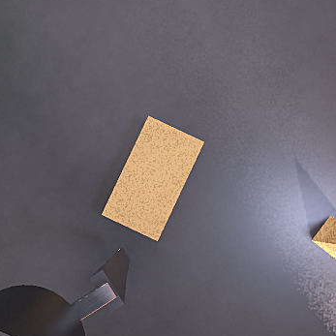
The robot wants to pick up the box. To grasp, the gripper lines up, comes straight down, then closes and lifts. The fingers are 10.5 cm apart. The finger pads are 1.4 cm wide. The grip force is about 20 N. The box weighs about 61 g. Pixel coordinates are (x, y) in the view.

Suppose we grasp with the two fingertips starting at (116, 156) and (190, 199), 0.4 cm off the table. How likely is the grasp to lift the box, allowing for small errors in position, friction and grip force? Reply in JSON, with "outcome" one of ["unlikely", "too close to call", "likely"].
{"outcome": "likely"}
